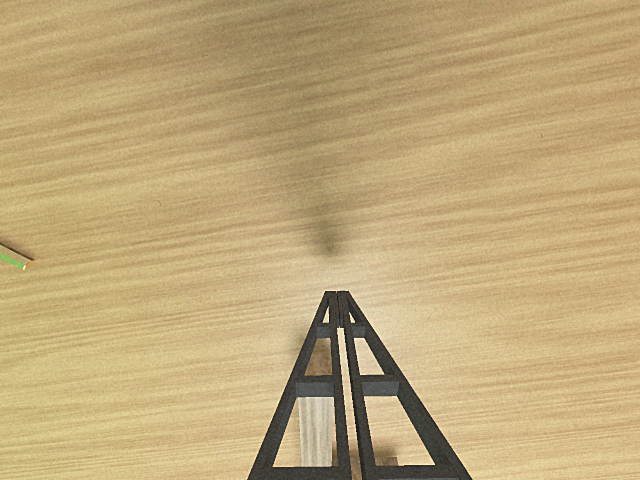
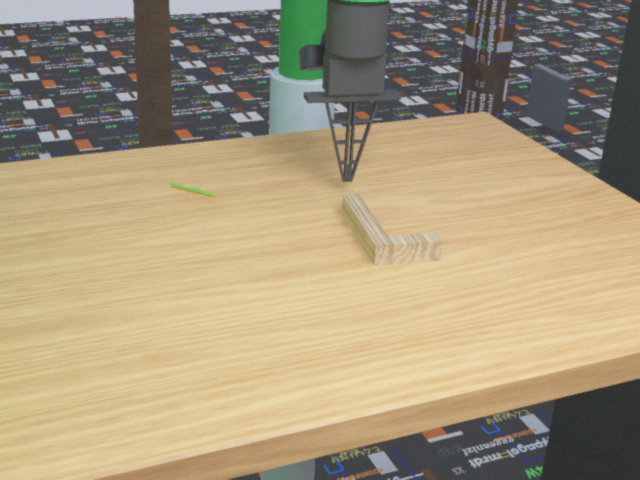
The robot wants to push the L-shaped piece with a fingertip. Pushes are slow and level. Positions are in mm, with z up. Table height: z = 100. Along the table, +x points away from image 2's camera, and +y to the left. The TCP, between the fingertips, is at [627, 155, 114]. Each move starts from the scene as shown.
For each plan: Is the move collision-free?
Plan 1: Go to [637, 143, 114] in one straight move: Yes.
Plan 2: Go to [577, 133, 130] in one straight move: Yes.
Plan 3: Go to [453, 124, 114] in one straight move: No.
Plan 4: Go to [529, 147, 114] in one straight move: No.
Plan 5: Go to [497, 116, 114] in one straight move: No.
